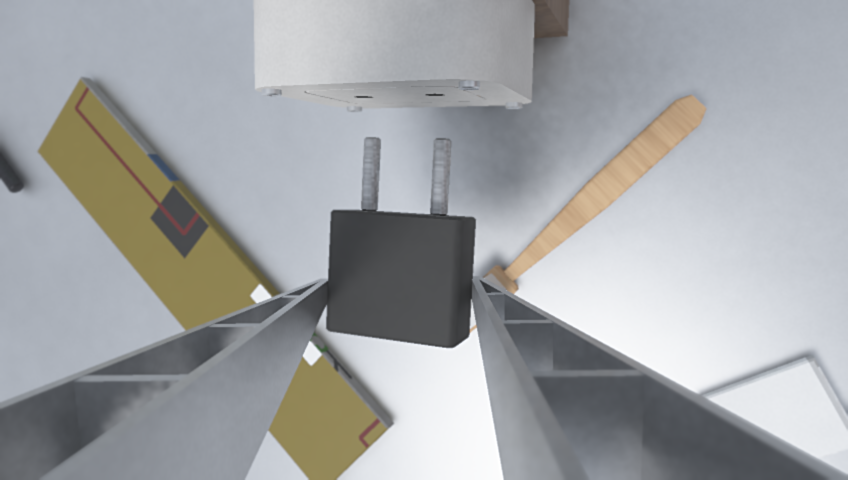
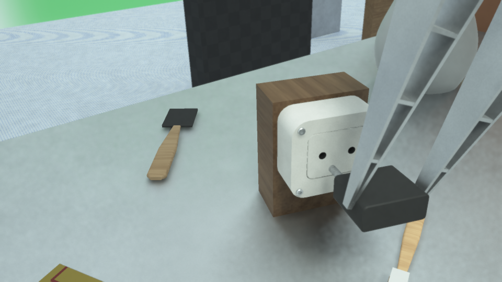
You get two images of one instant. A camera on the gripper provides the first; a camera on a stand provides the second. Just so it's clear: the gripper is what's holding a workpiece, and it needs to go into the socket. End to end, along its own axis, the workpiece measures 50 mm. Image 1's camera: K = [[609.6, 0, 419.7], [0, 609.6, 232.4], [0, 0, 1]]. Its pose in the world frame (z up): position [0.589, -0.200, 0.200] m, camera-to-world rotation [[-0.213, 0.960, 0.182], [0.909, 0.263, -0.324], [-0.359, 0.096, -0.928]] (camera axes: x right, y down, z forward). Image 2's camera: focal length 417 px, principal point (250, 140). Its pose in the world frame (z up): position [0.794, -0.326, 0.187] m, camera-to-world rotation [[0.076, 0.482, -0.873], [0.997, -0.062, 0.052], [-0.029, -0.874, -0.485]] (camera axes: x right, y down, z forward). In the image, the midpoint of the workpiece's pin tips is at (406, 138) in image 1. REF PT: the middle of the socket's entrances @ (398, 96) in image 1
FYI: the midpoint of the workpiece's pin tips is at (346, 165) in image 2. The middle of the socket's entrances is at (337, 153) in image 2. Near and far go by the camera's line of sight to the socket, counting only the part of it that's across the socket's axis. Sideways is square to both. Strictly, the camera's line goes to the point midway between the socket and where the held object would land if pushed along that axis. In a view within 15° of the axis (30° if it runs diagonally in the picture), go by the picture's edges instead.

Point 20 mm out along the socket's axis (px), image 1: (397, 177)
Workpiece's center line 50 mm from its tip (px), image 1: (397, 334)
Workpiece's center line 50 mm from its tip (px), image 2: (396, 213)
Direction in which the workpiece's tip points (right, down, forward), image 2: [-0.27, -0.41, 0.87]
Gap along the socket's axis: 0.010 m
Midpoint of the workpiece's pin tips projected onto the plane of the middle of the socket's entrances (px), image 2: (338, 156)
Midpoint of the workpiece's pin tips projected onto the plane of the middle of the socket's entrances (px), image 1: (407, 97)
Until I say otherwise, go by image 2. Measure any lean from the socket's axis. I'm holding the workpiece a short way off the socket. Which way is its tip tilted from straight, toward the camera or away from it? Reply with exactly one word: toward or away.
away
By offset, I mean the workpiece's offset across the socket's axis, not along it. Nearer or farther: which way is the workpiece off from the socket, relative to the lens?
Farther
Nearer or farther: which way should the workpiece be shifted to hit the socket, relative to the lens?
Nearer
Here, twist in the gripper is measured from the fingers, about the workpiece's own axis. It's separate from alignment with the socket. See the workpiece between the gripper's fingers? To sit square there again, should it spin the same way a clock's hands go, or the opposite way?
It should spin the same way as a clock's hands, by 19°.
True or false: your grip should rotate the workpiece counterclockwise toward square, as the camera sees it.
False
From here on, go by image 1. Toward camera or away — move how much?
2 mm toward the camera.
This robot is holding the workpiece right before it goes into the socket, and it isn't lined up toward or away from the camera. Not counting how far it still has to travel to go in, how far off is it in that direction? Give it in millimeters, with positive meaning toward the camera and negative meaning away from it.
-2 mm
